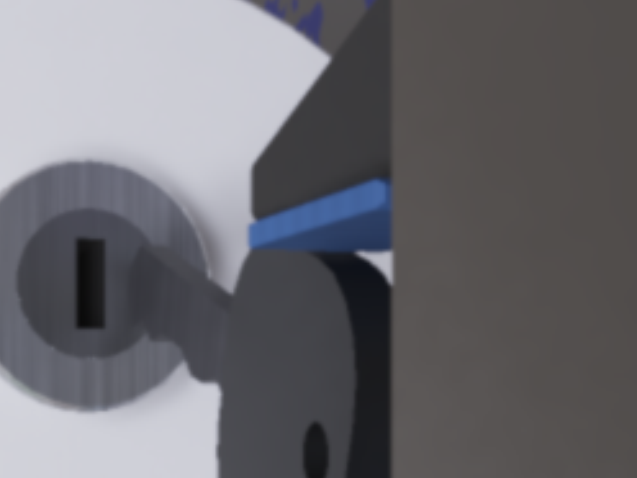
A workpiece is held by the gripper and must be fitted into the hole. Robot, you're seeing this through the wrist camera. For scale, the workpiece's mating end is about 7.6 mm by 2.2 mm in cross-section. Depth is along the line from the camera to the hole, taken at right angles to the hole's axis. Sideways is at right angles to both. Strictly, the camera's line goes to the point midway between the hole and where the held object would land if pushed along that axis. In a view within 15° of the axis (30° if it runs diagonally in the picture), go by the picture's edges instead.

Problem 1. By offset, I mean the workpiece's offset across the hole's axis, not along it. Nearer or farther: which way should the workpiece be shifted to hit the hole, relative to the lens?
Nearer
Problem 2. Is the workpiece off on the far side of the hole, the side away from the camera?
Yes
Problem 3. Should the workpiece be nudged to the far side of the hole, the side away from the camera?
No
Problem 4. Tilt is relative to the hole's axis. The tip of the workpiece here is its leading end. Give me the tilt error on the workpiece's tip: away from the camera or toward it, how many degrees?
Away from the camera, 9°
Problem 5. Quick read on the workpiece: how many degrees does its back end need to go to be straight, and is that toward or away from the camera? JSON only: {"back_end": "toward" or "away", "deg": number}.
{"back_end": "away", "deg": 9}
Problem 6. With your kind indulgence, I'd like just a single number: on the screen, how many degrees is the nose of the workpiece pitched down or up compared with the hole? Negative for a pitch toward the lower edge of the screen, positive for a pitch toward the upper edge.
+18°
